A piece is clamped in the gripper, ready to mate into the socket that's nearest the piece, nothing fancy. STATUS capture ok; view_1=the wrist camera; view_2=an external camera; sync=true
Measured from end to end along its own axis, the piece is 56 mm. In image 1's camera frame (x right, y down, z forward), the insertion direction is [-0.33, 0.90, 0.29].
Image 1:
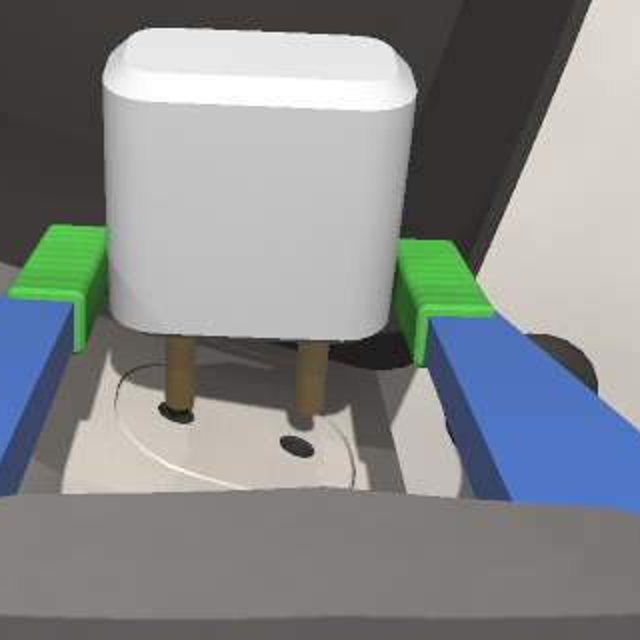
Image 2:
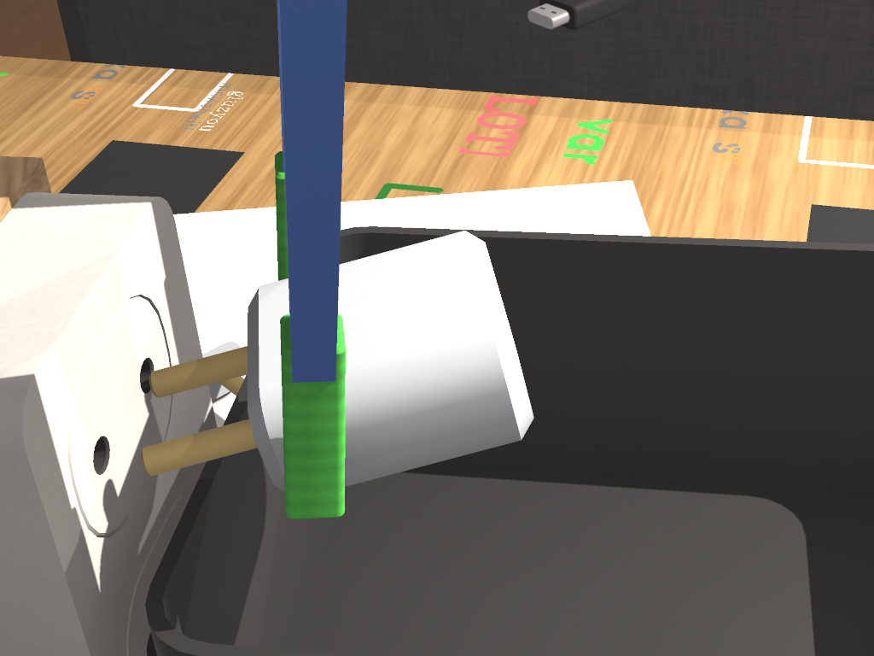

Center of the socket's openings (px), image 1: [237, 429]
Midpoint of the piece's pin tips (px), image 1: [243, 405]
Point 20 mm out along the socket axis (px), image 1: [283, 316]
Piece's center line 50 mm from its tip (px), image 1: [258, 99]
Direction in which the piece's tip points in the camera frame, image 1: [-0.04, 0.88, 0.47]
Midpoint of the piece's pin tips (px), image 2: [148, 422]
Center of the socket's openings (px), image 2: [125, 414]
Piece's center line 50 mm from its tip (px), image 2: [467, 337]
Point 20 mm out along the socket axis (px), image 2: [251, 422]
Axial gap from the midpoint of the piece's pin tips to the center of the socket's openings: 3 mm
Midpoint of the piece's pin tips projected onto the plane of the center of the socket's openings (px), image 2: [127, 420]
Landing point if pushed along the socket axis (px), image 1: [236, 424]
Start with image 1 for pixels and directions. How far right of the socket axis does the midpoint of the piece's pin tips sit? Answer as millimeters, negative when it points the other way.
0
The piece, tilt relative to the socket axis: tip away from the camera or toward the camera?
Away
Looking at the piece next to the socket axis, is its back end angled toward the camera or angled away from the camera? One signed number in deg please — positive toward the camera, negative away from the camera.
14
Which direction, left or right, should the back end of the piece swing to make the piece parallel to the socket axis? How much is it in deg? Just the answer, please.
Right, 14°
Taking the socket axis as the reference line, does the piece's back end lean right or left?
Left
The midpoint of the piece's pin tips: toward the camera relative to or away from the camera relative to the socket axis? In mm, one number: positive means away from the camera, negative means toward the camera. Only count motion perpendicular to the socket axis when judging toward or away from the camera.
1
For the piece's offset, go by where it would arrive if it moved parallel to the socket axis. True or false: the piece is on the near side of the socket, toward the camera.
False
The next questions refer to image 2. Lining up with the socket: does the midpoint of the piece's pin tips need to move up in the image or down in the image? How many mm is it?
Up, 1 mm
